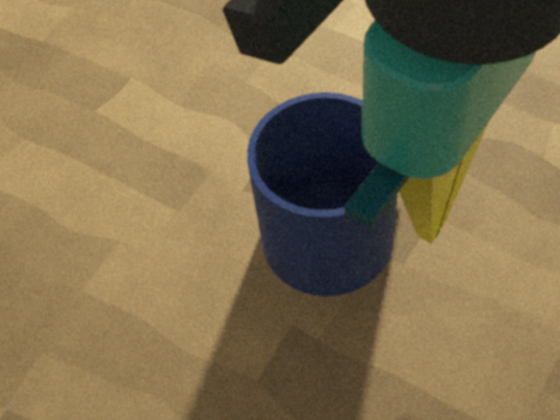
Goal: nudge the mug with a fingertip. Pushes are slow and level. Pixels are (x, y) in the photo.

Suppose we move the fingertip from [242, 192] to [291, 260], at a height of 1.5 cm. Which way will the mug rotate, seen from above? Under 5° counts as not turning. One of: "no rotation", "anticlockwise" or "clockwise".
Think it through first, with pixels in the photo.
In the photo, it goes mostly down.
The center of mass is at [334, 195]. Projected to the push's height, it's at [335, 214].
The push's line passes left of the center of mass.
Pushing down, left of the center of mass, turns it counterclockwise.
Answer: anticlockwise
